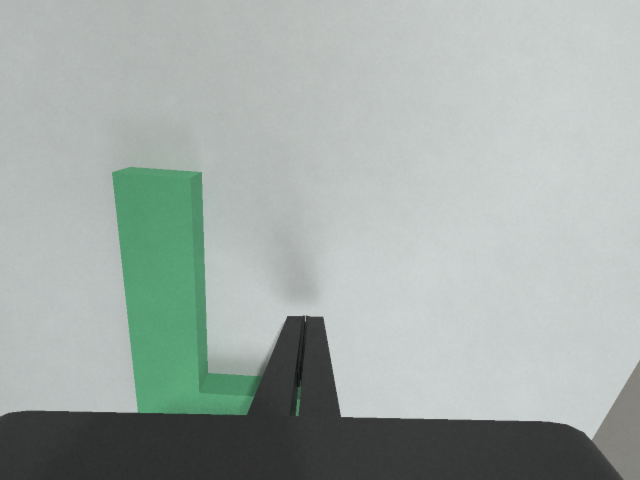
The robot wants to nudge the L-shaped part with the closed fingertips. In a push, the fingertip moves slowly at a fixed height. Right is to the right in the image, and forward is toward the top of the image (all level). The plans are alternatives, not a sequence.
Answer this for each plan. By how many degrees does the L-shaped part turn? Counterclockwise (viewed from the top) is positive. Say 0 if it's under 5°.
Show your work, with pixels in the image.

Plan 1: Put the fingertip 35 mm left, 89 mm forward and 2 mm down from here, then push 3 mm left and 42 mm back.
Center of mass: [198, 346]
Path: [191, 72] to [195, 202]
Looking along the push, its line passes 1 mm left of the center of mass.
That leaves almost no lever to turn it.
Answer: 0

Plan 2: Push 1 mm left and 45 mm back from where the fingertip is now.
Center of mass: [198, 346]
Path: [305, 322] to [304, 415]
Looking along the push, its line passes 43 mm left of the center of mass.
Pushing on the left turns it clockwise.
Answer: -13

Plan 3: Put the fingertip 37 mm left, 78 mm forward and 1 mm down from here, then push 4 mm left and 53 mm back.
Center of mass: [198, 346]
Path: [187, 108] to [193, 262]
The line of the push goes through the center of mass.
That leaves almost no lever to turn it.
Answer: 0
